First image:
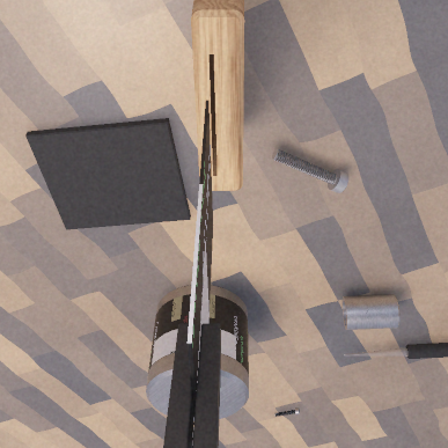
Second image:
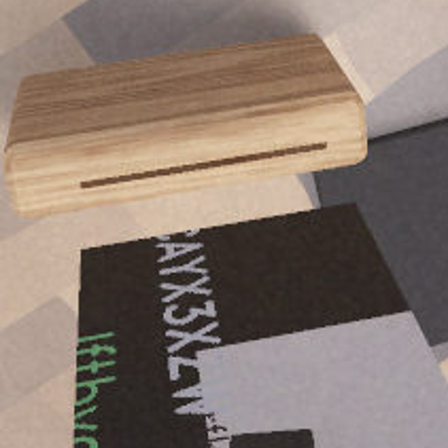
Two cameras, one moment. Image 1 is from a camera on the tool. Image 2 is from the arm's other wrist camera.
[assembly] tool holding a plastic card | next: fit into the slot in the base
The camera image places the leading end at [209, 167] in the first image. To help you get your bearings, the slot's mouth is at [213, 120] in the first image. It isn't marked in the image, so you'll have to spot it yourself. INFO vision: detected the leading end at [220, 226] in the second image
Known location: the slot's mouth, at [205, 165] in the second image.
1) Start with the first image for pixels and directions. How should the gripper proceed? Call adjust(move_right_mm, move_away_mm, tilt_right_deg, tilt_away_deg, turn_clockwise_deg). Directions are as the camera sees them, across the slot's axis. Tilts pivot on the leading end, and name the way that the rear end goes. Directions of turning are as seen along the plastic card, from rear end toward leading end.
adjust(0.3, -0.2, 0, 0, 0)

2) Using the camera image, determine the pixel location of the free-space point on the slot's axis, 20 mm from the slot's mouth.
[211, 152]

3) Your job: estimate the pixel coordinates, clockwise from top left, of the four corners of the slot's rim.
[209, 55], [214, 55], [217, 174], [213, 174]

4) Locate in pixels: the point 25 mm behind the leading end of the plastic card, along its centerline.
[206, 219]

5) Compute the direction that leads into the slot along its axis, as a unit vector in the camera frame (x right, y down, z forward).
[0.00, -0.63, 0.77]

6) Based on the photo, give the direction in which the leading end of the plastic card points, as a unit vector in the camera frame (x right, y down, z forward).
[0.00, -0.63, 0.77]

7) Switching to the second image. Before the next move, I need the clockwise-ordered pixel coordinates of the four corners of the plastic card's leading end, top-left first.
[87, 247], [348, 202], [348, 206], [88, 251]

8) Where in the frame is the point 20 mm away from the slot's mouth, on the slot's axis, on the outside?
[214, 206]

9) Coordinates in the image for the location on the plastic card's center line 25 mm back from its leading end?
[236, 295]

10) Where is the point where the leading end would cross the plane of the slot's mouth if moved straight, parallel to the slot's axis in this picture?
[206, 166]

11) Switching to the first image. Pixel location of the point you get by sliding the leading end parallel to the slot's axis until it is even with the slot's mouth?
[212, 120]
